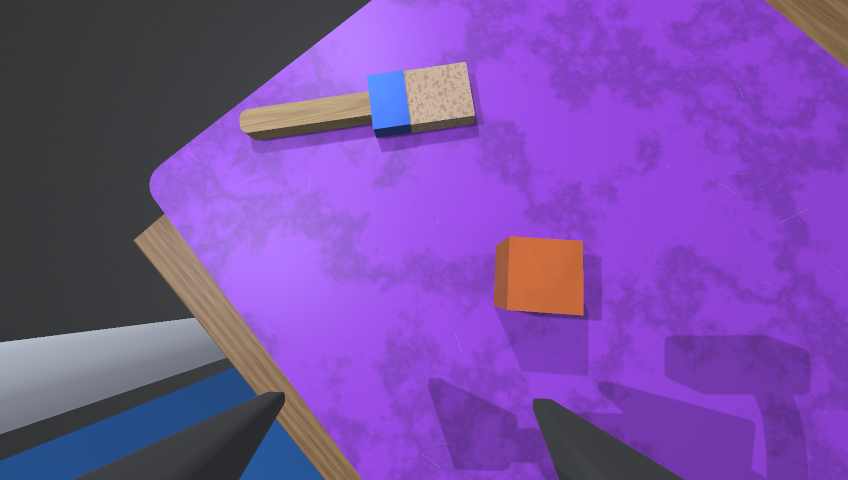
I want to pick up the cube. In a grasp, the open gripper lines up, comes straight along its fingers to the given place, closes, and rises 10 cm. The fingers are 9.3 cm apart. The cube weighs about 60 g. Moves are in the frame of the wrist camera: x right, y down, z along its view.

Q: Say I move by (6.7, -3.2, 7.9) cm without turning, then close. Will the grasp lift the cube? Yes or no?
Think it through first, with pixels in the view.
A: Open fingertips: (446, 283) and (598, 285)
Their height above the table: 1.7 cm
Way in: clear.
The fingers overlap it by 2.5 cm from their tips.
Width at the pads: 4.1 cm
Once gripped, the pads press on it head-on.
Weight: about 60 g
Center of mass: (534, 276)
The pads can hold that.
Answer: Yes
